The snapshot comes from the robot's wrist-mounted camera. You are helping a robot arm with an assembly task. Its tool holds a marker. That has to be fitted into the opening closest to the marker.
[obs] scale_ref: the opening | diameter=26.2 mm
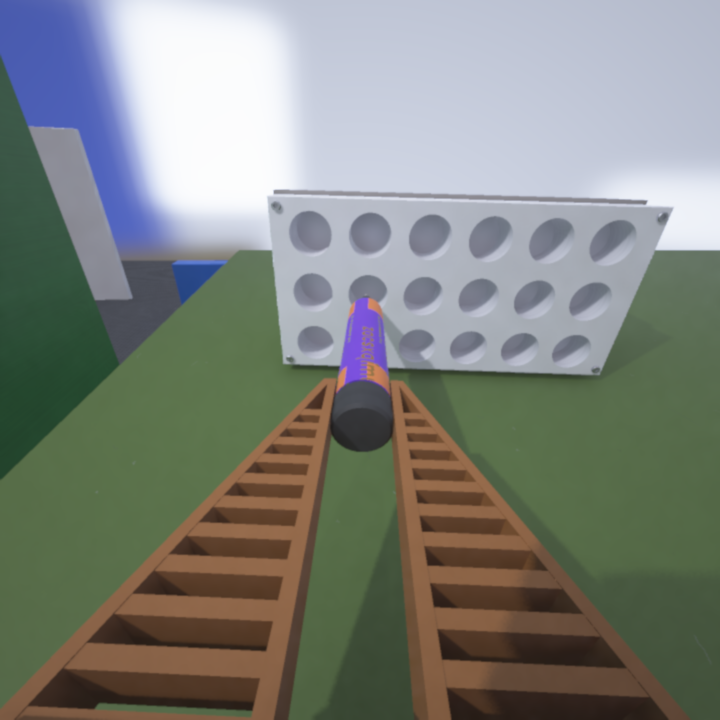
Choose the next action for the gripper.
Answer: It's lined up and straight, so guide it straight in.
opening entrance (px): [368, 294]
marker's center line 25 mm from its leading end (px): [365, 307]
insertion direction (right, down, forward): [0.03, -0.47, 0.88]
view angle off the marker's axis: 16.9 deg
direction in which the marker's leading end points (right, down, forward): [0.03, -0.47, 0.88]
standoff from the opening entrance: 1 mm
